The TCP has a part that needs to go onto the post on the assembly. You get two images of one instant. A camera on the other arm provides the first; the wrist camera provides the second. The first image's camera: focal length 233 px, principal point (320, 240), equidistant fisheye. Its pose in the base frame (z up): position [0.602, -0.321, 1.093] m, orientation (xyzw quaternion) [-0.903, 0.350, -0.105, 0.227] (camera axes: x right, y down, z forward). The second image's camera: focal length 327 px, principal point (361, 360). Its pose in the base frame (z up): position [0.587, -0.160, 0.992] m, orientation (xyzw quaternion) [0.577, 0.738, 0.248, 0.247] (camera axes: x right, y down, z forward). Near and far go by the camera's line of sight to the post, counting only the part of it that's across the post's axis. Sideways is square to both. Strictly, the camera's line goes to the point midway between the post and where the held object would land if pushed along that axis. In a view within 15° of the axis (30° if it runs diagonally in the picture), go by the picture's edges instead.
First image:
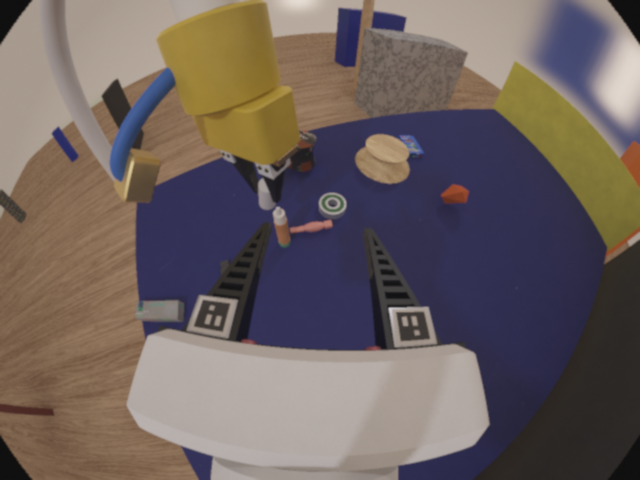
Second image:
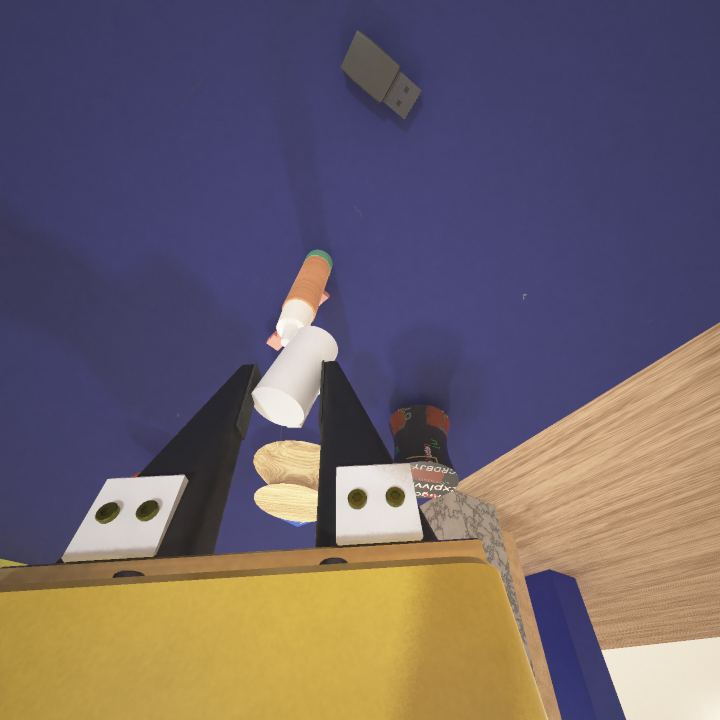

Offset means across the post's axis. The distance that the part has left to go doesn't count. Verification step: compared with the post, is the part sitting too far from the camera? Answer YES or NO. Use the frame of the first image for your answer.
YES

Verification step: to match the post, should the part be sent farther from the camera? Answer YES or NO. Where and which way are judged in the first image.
NO

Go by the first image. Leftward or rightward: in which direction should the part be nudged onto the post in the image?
Rightward

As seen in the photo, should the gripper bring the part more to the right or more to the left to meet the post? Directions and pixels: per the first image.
It should bring it more to the right.

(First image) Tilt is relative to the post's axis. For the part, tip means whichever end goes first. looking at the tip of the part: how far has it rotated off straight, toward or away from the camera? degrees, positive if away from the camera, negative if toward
+8.5°

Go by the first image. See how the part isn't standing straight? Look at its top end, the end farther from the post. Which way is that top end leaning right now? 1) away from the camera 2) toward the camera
2
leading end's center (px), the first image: (267, 202)
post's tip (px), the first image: (277, 208)
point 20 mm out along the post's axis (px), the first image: (275, 196)
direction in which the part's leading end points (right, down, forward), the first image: [-0.20, 0.38, 0.90]
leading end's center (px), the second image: (316, 344)
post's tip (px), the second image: (285, 343)
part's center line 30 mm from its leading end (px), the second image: (283, 398)
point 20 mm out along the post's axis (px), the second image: (272, 376)
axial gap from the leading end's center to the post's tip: 2.6 mm
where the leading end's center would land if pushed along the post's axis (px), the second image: (317, 340)
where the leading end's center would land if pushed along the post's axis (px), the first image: (267, 204)

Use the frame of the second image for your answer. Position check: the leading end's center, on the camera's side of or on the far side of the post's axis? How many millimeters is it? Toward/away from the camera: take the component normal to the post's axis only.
camera's side, 6.8 mm

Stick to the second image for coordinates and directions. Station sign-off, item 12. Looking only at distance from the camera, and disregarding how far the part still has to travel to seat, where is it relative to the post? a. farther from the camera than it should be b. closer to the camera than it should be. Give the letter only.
b
